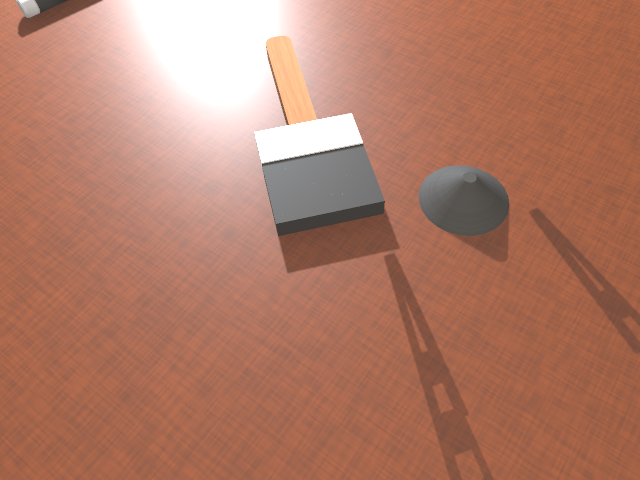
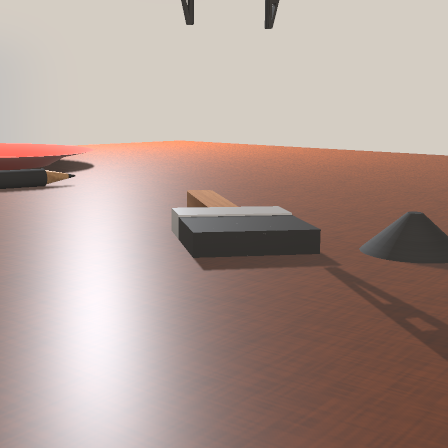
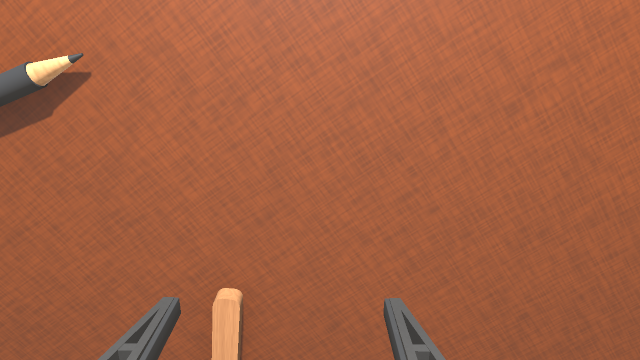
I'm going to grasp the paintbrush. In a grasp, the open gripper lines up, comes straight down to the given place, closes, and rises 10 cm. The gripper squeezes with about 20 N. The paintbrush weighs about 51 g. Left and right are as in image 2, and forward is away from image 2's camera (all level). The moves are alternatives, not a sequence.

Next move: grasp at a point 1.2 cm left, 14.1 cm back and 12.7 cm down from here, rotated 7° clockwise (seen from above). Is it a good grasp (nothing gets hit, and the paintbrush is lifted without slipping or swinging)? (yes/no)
yes

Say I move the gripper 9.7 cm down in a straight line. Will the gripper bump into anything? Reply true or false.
false

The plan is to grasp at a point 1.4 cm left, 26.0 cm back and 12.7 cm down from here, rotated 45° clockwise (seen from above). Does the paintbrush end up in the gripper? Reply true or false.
false

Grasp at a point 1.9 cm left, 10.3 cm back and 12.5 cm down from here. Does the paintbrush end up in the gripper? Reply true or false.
true

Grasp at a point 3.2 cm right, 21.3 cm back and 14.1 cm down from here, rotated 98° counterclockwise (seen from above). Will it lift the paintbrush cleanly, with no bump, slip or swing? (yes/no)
no

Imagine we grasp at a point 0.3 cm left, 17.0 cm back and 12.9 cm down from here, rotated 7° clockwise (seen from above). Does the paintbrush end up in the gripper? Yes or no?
Yes

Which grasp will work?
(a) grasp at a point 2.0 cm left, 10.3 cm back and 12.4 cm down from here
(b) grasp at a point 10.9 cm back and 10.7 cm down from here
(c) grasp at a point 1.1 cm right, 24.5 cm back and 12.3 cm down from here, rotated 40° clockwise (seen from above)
(a)
